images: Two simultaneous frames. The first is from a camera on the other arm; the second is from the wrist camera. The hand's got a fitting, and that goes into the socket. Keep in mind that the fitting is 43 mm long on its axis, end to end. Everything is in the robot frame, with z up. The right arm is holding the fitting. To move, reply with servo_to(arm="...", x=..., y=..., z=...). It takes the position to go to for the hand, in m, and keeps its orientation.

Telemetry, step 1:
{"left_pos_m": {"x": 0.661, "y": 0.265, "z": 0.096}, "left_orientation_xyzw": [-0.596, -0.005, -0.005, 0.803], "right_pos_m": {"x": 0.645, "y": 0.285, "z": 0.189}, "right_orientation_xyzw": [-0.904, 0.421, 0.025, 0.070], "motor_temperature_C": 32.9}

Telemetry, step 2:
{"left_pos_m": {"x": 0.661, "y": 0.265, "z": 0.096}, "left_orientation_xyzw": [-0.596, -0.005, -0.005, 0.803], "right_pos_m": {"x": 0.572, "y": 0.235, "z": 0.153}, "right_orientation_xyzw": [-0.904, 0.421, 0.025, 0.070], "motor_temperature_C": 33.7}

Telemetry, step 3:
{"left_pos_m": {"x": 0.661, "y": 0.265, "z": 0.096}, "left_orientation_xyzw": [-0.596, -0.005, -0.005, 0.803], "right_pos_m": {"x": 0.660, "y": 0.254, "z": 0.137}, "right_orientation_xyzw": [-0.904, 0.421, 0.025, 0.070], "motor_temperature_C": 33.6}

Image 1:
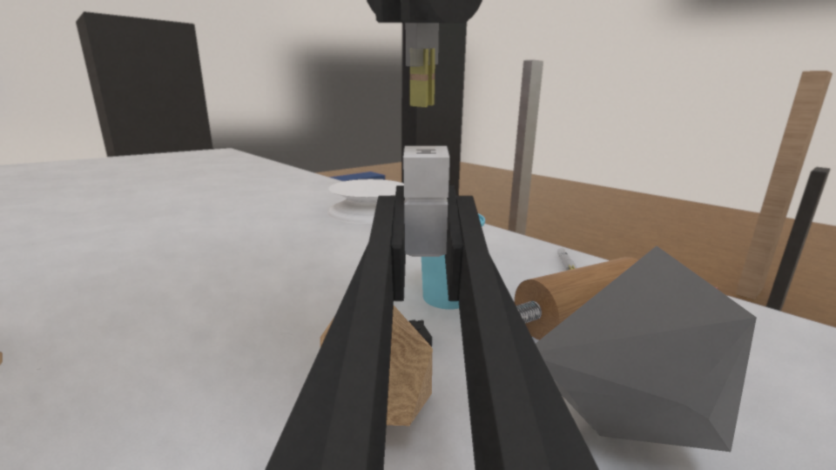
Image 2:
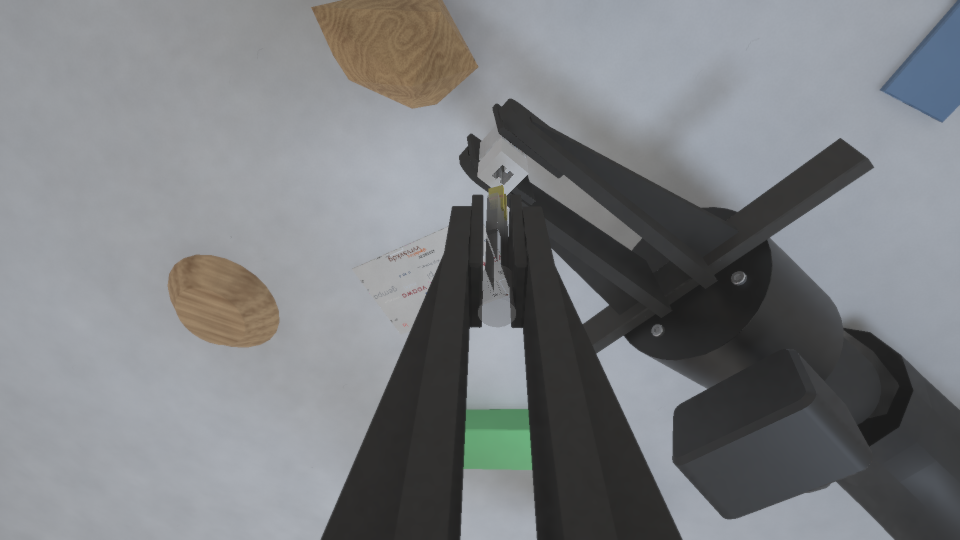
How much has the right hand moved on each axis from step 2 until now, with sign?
{"x": 0.088, "y": 0.019, "z": -0.016}
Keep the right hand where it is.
servo_to(arm="right", x=0.660, y=0.254, z=0.137)
